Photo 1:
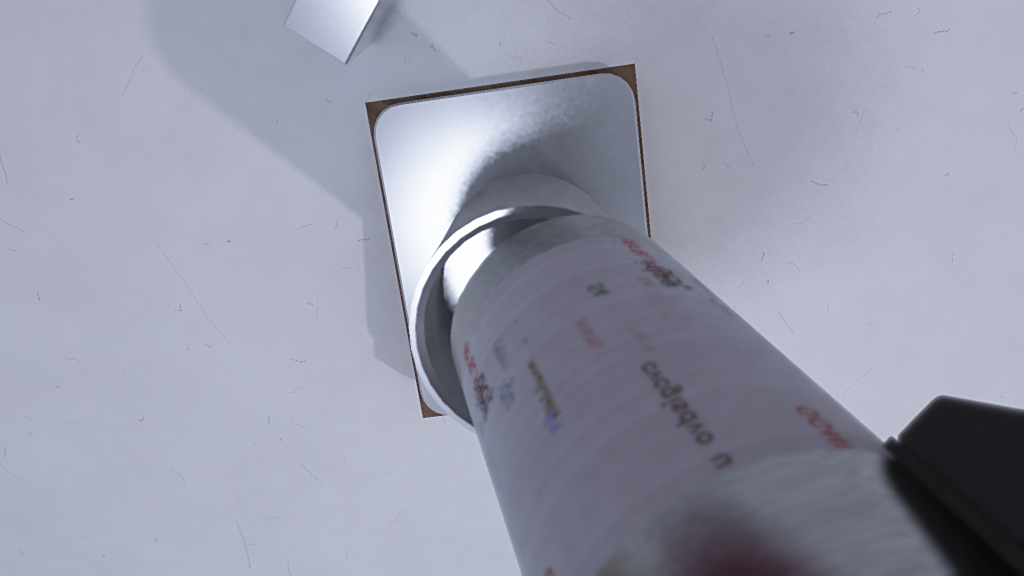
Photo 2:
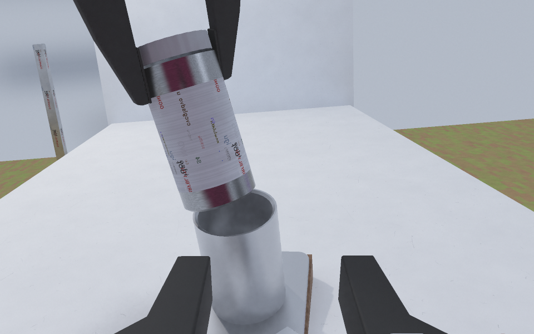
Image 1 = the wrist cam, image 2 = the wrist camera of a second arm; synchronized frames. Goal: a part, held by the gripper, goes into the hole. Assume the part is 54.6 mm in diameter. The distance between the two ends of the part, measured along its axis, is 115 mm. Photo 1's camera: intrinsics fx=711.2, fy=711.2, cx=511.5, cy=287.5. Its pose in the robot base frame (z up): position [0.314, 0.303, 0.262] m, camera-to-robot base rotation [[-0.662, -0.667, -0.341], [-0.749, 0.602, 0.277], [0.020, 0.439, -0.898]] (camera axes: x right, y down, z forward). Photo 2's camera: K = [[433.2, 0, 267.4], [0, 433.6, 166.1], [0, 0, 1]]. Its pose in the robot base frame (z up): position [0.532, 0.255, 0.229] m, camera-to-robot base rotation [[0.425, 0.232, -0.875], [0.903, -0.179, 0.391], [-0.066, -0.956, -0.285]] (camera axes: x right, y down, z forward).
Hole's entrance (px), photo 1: (536, 332)
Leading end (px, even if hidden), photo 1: (566, 324)
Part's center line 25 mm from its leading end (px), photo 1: (604, 382)
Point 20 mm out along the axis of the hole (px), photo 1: (538, 358)
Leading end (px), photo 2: (220, 197)
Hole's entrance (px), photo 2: (234, 210)
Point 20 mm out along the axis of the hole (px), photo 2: (231, 187)
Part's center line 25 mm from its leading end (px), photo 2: (210, 165)
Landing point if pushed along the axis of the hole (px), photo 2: (223, 214)
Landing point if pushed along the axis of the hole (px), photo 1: (562, 306)
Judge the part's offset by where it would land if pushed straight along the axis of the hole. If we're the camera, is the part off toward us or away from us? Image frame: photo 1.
toward us
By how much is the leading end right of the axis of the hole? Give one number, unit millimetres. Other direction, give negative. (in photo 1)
7.5
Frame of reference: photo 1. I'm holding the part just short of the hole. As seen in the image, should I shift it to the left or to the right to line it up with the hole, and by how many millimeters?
To the left, 7.5 mm
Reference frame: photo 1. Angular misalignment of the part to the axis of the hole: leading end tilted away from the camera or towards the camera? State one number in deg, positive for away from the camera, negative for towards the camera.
-14
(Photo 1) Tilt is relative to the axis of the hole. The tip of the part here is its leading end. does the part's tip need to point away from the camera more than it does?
yes
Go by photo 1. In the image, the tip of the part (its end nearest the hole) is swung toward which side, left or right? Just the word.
left
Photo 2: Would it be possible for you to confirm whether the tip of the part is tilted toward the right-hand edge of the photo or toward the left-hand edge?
It is tilted toward the right-hand edge.
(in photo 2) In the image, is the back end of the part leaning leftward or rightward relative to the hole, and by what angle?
Leftward, 8°
